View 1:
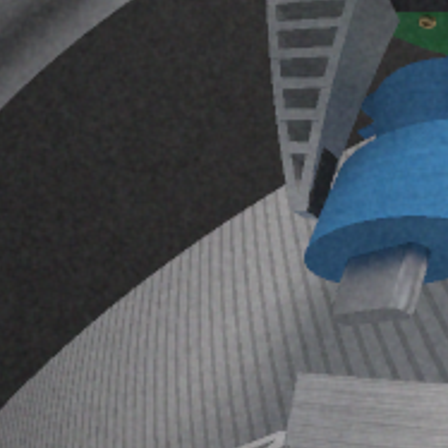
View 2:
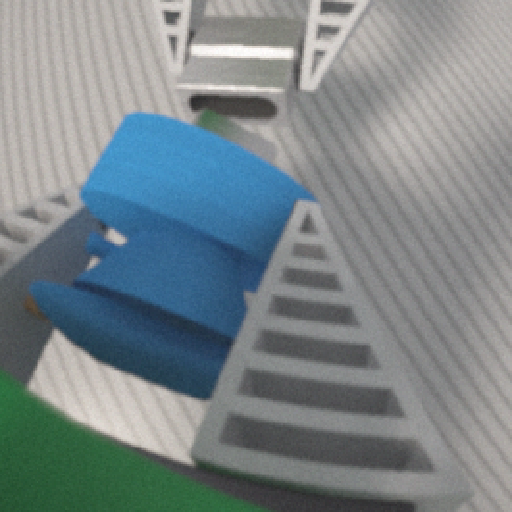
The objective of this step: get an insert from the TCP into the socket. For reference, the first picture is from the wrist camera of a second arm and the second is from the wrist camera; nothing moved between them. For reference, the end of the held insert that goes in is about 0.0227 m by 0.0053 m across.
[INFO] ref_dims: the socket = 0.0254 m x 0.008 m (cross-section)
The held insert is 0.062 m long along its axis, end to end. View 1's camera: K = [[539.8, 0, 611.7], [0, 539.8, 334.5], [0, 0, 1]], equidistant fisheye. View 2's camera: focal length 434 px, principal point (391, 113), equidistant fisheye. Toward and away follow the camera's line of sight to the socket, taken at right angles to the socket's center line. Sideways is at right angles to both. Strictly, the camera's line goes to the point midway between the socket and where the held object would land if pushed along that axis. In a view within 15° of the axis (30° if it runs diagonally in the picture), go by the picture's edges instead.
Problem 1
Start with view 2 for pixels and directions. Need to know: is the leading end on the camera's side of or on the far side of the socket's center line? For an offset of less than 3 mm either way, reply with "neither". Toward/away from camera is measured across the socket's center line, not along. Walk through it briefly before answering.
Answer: View 2: leading end at (237, 131), socket at (231, 107)
View 1: leading end at (367, 317), socket at (389, 390)
Let g be the gap along the axis, d the offset away from view 2's camera, and s the offset to the right in view 2
s ≈ 3.5 mm
In view 2 it looks 5.3 mm out along the axis: 0.75 g + 0.66 d - 0.01 s = 5.3
In view 1 it looks 12.3 mm out along the axis: 0.97 g - 0.19 d - 0.18 s = 12.3
Solving: g = 12.2 mm, d = -5.8 mm
Answer: camera's side
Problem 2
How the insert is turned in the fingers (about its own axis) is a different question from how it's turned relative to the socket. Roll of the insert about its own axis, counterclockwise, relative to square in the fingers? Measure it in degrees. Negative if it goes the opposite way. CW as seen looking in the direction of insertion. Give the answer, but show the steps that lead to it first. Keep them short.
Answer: Across its leading end, its midline runs from (200, 112) to (275, 150)
Square in the fingers, that would run from (200, 127) to (278, 136)
So it's rolled about 30° clockwise
Answer: -30
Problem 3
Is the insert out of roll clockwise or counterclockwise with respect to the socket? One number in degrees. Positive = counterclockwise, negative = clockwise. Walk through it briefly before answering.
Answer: Across its leading end, its midline runs from (200, 112) to (275, 150)
Matched to the socket, that would run from (199, 126) to (278, 137)
So it's rolled about 30° clockwise
Answer: -30
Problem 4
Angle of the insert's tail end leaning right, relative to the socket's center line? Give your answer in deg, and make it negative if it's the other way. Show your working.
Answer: Leading end at (237, 131)
50 mm back along its center line: (166, 323)
If it were straight, that would be at (191, 331)
The difference has a component of 26.5 px left
At about 5.29 px/mm, that's 26.5 / 5.29 = 5.0 mm
Its tail end leans asin(5.0 / 50) = 6° that way, so its leading end points right
Answer: -6
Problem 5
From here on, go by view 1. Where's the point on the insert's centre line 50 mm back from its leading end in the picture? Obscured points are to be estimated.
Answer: (440, 113)
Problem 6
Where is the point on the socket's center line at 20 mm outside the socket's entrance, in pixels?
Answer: (408, 290)
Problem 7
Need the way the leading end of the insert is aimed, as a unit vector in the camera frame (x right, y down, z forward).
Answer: [-0.12, 0.92, -0.36]
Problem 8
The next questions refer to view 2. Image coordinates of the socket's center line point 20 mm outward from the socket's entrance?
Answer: (213, 165)
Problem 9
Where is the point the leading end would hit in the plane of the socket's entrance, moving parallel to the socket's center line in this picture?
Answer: (248, 97)
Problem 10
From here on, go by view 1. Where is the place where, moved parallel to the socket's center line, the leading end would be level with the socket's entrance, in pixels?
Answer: (354, 380)
